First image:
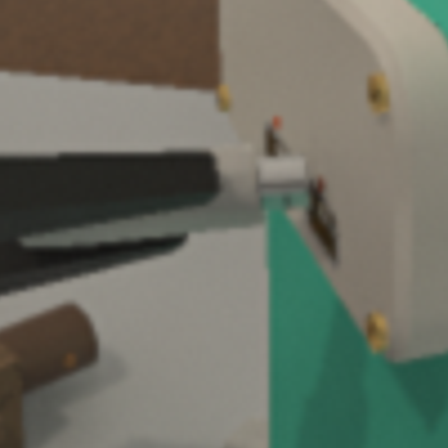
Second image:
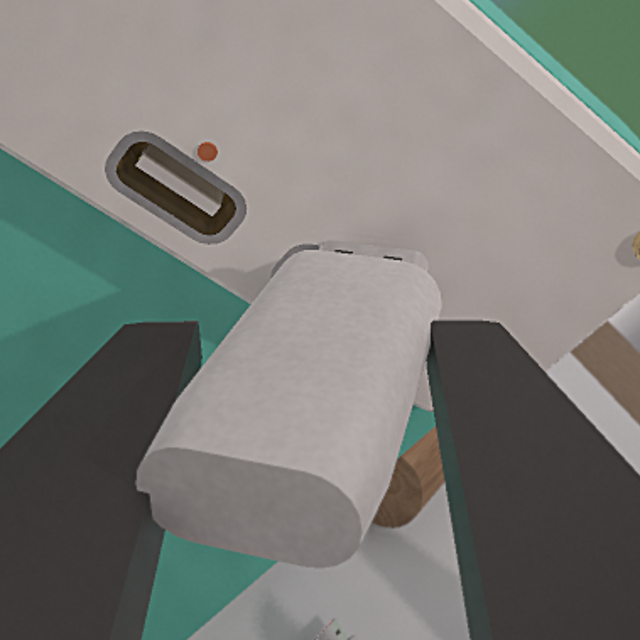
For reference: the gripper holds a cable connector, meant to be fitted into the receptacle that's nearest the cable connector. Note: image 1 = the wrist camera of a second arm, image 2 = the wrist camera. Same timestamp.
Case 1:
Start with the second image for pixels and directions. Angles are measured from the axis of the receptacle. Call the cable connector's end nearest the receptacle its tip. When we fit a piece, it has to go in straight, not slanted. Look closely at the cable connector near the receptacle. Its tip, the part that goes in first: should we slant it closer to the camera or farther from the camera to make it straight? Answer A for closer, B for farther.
A

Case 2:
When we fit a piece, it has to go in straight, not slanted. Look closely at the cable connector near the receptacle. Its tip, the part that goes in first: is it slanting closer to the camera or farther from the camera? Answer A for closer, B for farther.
B

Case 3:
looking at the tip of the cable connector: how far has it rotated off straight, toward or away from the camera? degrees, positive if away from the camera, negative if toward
+7.3°

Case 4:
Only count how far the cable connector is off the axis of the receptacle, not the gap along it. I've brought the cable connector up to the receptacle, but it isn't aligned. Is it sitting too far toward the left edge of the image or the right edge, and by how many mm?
The right edge, 4.5 mm

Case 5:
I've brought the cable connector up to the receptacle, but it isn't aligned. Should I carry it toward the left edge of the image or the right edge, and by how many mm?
The left edge, 4.5 mm

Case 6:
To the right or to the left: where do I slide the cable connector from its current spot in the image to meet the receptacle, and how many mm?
To the left, 4.5 mm

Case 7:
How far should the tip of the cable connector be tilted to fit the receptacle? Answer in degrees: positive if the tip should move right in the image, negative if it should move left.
-15.2°

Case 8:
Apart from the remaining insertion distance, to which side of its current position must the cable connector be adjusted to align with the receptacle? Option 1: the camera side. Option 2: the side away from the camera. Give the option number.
2

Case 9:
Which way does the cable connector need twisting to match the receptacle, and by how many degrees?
Clockwise, 38.7°

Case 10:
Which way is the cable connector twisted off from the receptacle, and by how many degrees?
Counterclockwise, 38.7°

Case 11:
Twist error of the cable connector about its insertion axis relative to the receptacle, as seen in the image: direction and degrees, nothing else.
counterclockwise 38.7°
